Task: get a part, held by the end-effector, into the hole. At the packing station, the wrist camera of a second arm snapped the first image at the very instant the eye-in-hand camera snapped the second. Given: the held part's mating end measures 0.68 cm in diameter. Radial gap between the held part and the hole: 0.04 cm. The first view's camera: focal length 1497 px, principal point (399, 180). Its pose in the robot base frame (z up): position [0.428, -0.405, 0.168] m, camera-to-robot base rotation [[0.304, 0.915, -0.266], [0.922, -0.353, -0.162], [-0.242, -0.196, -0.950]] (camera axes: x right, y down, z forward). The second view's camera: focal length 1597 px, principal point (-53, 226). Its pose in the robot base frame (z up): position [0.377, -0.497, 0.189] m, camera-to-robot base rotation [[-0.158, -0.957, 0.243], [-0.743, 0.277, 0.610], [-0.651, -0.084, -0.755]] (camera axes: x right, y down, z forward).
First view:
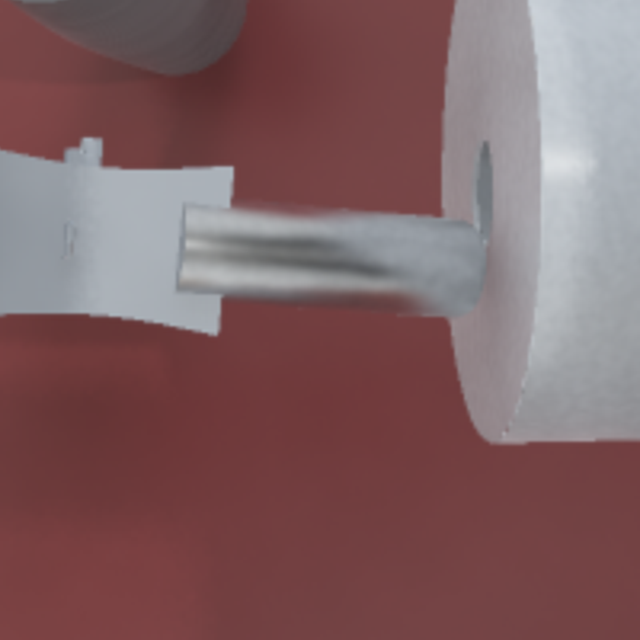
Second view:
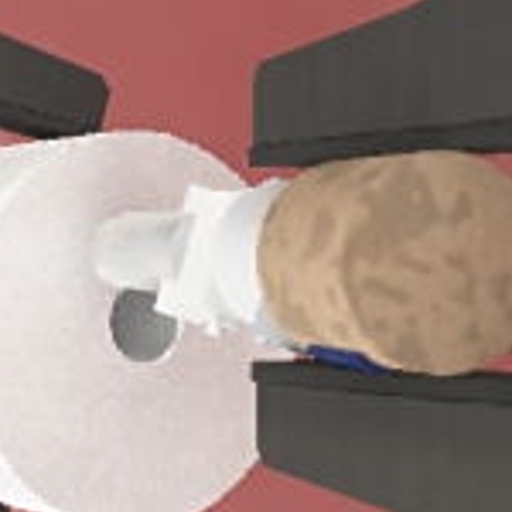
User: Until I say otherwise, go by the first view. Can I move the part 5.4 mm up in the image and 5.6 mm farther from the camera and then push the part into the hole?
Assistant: Not yet. Swing the part's rear end 5° down in the image and 14° farther from the camera, pivoting on its leading end. Then make that move, and slide it straight in.
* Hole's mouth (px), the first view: (482, 192)
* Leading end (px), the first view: (467, 269)
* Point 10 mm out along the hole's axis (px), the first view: (345, 192)
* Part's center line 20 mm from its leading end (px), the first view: (182, 246)
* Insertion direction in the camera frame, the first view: [0.99, 0.00, 0.13]
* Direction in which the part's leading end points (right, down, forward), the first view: [0.92, 0.09, 0.37]
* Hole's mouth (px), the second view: (146, 322)
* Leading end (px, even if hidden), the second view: (123, 251)
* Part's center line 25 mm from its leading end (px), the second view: (229, 255)
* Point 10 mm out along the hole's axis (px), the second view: (211, 325)
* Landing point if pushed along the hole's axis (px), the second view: (110, 251)
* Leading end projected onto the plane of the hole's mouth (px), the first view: (497, 269)

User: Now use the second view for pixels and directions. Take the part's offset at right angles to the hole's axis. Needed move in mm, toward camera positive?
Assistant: -4.2 mm

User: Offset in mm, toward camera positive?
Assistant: 4.2 mm
